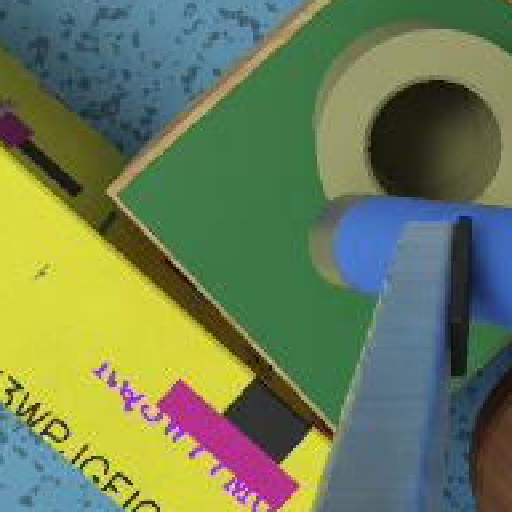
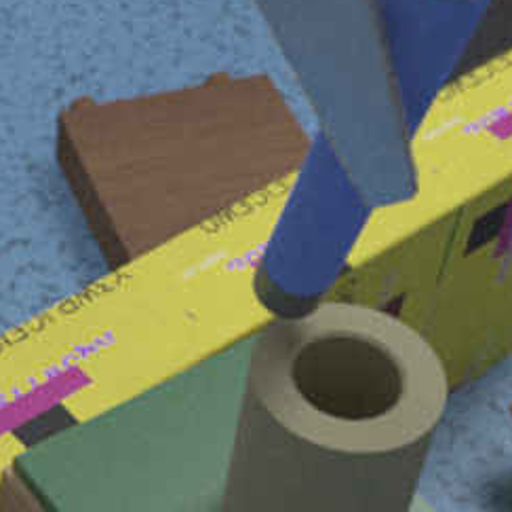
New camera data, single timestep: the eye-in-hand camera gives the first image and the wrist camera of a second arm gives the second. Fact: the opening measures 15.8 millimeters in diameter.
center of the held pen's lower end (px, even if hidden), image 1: (351, 240)
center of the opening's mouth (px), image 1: (436, 147)
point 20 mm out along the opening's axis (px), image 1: (451, 166)
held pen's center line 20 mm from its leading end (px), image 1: (417, 251)
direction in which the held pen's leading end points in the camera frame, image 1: [-0.45, 0.08, 0.89]
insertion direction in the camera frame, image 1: [-0.15, -0.01, 0.99]
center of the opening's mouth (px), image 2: (347, 374)
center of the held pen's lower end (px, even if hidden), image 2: (287, 288)
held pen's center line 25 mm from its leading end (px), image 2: (327, 209)
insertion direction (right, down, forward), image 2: [-0.01, 0.69, 0.72]
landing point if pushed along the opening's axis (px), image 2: (282, 313)
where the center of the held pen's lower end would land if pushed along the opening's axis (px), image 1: (349, 232)
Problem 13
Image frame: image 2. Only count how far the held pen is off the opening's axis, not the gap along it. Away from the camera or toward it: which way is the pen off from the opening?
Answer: away
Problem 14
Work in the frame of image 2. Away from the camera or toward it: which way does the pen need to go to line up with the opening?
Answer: toward
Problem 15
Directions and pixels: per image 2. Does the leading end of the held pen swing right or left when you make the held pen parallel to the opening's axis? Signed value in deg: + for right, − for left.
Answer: 7.1
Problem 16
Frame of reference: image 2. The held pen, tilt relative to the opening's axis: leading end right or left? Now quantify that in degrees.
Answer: 7.1° left
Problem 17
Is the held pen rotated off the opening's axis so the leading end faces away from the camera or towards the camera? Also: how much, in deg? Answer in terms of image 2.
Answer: 17.4° away
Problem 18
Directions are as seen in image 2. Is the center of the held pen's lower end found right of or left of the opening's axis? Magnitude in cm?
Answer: 1.11 cm left
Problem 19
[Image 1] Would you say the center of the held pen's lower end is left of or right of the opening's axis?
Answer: left
